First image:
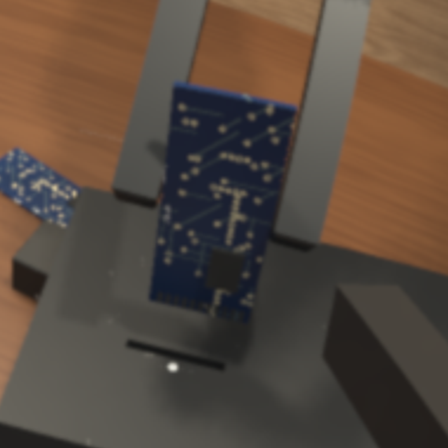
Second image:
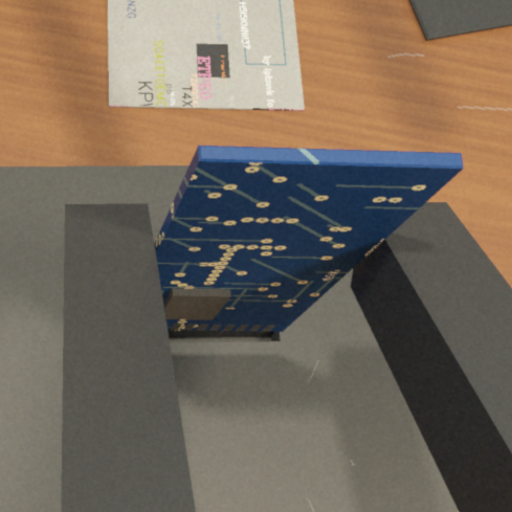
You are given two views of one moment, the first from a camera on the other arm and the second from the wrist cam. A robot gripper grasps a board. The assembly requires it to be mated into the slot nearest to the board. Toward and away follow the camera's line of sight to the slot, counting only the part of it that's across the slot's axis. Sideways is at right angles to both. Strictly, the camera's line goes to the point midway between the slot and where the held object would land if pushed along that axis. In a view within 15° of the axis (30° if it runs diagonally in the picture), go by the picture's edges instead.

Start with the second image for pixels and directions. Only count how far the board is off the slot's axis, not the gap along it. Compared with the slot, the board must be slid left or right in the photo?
Right
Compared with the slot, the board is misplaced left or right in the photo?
Left
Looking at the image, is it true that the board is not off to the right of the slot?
Yes
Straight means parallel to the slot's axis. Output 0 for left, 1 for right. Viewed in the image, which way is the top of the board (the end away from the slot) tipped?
1
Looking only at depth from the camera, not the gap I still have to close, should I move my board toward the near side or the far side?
Toward the far side.
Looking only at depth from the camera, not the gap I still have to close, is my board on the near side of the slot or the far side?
It's on the near side.
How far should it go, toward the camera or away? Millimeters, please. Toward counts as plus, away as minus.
-4 mm
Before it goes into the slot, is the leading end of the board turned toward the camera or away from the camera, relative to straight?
away
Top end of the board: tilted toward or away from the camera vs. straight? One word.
toward
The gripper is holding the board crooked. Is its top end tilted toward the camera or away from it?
toward
